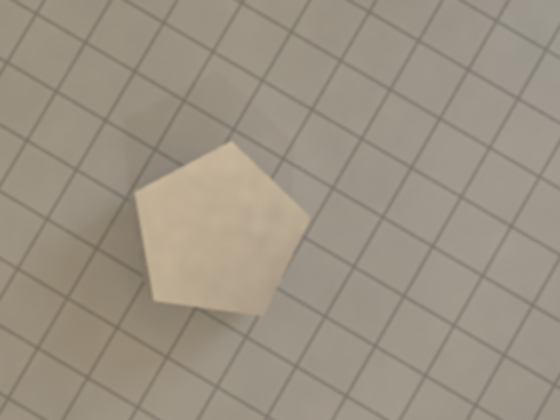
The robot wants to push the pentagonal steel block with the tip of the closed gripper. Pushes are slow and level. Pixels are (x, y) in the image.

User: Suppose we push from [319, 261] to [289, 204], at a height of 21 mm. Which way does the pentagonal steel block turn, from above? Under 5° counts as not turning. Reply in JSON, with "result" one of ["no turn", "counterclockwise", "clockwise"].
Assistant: {"result": "counterclockwise"}

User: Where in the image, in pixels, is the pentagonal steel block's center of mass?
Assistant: [212, 235]
